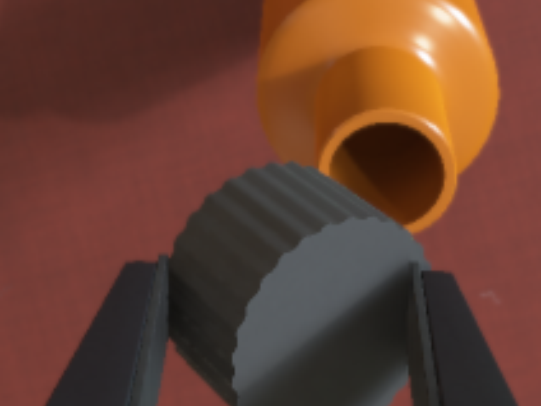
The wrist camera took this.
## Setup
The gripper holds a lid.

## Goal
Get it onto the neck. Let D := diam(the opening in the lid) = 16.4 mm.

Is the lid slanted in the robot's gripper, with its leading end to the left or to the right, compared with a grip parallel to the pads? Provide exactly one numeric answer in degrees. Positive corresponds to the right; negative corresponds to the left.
-33
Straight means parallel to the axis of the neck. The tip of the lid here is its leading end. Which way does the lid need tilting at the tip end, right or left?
Right
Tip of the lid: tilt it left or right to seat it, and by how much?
Right by 33°
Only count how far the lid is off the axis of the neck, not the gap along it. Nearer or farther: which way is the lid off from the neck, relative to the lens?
Nearer
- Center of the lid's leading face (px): (261, 269)
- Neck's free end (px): (386, 175)
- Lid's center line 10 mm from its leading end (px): (321, 320)
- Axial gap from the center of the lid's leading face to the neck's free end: 26.0 mm
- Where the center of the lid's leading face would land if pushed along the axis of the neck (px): (268, 144)
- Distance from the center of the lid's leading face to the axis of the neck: 13.4 mm
